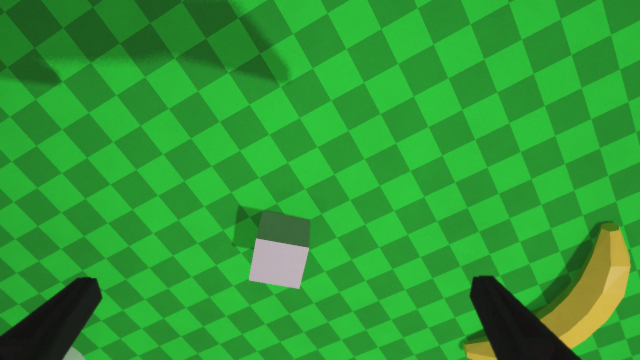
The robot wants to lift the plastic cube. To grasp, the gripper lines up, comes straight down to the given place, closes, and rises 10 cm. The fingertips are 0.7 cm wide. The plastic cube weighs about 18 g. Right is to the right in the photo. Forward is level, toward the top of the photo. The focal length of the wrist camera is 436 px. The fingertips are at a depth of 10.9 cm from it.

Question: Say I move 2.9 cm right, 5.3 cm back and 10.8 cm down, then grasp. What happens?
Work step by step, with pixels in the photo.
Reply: Open fingertips: (270, 228) and (447, 227)
Their height above the table: 1.4 cm
Way in: a finger hits the plastic cube at (267, 239).
Answer: A finger hits the plastic cube on the way in.
